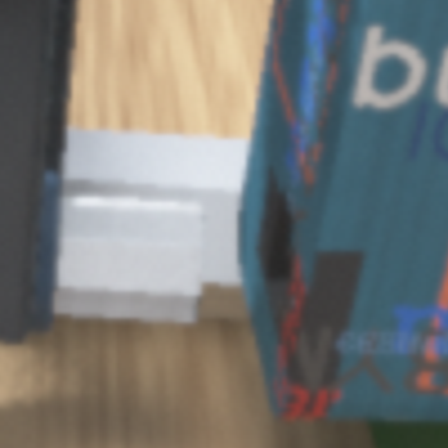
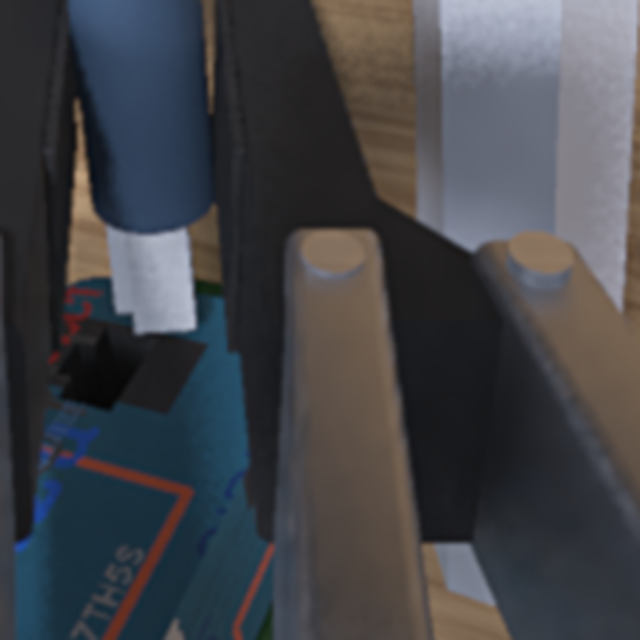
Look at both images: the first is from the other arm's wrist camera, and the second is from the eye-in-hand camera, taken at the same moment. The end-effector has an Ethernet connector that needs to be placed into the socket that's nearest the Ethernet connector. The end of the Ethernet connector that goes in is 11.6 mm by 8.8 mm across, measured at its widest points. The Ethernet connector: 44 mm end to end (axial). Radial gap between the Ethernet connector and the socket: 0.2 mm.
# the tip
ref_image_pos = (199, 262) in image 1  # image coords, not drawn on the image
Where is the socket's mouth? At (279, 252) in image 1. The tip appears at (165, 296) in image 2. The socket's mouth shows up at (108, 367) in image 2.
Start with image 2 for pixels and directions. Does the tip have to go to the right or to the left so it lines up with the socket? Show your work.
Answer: Tip at (165, 296), socket at (108, 367)
Gap along the axis ≈ 6.7 mm
Pushed straight in, it lands at (174, 342)
Its miss has a component of 69.6 px to the right
Scale that way ≈ 8.68 px/mm
Offset = 69.6 / 8.68 = 8.0 mm
Answer: Left
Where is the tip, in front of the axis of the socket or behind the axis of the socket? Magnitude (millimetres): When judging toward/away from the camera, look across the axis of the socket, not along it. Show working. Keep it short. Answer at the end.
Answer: Image 2: tip at (165, 296), socket at (108, 367)
Image 1: tip at (199, 262), socket at (279, 252)
Let g be the gap along the axis, d the offset away from image 2's camera, and s the offset to the right in image 2
s ≈ 8.0 mm
In image 2 it looks 5.7 mm out along the axis: 0.75 g + 0.66 d - 0.02 s = 5.7
In image 1 it looks 1.2 mm across the axis (down is positive): 1.0 d = 1.2
Solving: g = 6.8 mm, d = 1.2 mm
Answer: 1.2 mm behind
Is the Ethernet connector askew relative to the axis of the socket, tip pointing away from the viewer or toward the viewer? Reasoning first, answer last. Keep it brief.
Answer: If it were straight, the Ethernet connector would be seen about 51° from end-on
It's seen about 49° from end-on
Its tail end leans 51 - 49 = 2° toward the viewer, so its tip points away from the viewer
Answer: Away
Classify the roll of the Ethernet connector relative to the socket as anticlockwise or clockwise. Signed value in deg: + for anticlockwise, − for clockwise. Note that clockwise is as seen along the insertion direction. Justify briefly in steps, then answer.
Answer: Across its tip, its midline runs from (126, 298) to (203, 293)
Matched to the socket, that would run from (131, 286) to (199, 305)
So it's rolled about 27° anticlockwise
Answer: 27
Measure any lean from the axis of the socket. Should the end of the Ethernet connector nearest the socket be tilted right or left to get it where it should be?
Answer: right
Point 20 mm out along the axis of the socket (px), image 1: (81, 248)
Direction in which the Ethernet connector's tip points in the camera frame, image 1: [1.00, 0.06, -0.08]
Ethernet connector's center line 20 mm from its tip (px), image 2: (150, 149)
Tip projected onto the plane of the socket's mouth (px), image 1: (262, 264)
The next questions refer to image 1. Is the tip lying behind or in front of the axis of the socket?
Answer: Behind
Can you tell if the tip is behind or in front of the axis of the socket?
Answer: Behind
